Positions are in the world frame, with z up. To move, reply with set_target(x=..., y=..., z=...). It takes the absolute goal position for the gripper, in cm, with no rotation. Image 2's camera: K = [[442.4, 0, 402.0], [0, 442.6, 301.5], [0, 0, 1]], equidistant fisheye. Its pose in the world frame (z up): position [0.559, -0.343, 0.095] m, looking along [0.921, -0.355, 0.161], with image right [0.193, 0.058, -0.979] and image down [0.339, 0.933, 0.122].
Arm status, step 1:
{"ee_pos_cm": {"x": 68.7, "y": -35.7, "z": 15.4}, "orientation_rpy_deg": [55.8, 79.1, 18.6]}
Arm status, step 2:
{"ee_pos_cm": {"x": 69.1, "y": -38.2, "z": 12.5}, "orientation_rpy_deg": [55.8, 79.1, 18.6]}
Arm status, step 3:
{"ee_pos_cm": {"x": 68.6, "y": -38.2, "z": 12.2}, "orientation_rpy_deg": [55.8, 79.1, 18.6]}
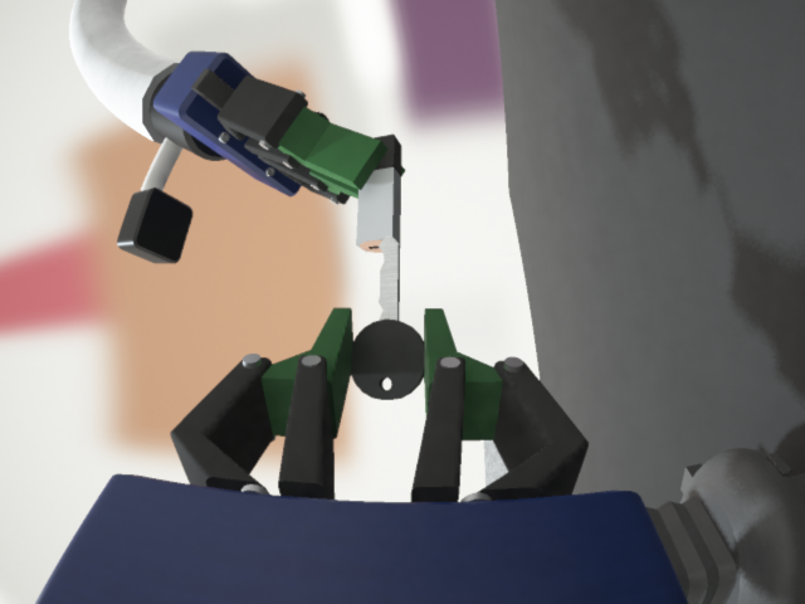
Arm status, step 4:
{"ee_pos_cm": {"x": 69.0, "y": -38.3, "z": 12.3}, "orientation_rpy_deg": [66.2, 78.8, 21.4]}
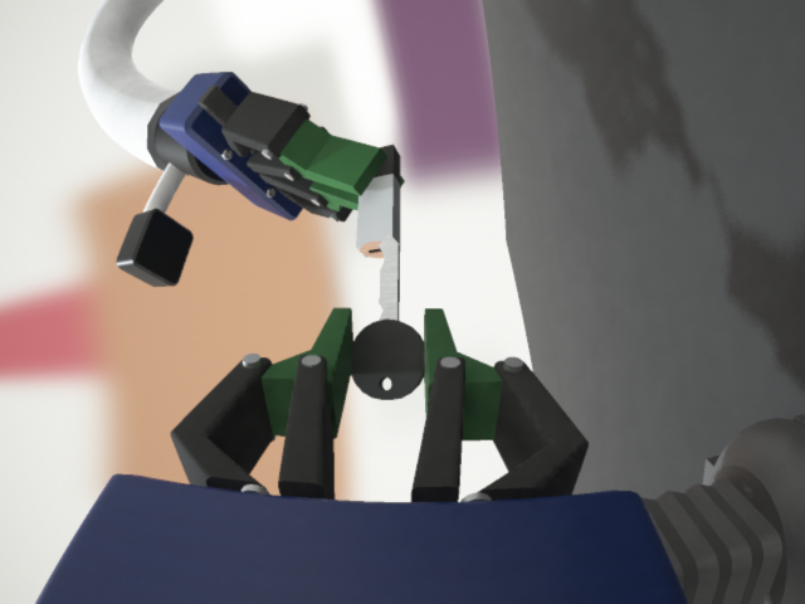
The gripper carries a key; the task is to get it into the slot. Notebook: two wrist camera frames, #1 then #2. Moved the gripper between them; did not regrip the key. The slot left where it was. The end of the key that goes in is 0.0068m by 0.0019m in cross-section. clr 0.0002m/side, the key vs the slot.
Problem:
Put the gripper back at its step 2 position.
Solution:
set_target(x=69.1, y=-38.2, z=12.5)
